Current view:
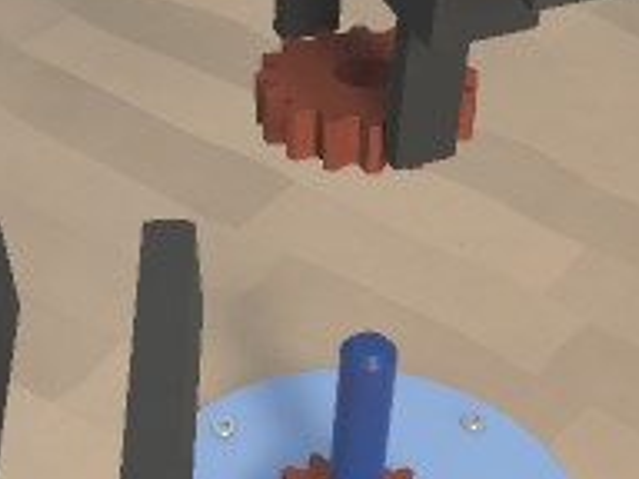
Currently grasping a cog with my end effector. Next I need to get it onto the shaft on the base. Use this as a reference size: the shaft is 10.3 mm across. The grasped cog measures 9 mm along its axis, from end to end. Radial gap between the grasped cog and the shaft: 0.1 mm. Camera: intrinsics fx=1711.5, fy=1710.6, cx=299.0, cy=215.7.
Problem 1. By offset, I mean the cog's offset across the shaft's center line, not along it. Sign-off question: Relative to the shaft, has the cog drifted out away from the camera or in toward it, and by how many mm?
Out away from the camera, 3.0 mm
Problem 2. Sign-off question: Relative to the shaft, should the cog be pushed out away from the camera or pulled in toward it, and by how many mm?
In toward the camera, 3.0 mm
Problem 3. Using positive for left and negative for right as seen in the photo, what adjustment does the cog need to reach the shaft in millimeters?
-4.5 mm
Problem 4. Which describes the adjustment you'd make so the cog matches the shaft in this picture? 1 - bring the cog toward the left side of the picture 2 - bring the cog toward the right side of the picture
2
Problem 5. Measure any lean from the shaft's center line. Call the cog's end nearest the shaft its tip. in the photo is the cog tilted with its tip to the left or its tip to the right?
right
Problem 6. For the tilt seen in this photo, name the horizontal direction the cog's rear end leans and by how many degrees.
Left, 3°
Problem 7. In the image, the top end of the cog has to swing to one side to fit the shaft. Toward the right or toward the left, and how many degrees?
Toward the right, 3°
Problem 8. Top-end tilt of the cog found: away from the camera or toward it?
The top end is tilted 5° away from the camera.
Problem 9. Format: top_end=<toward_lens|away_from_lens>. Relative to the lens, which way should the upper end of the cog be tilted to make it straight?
top_end=toward_lens
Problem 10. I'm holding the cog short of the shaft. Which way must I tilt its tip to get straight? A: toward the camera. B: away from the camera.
B
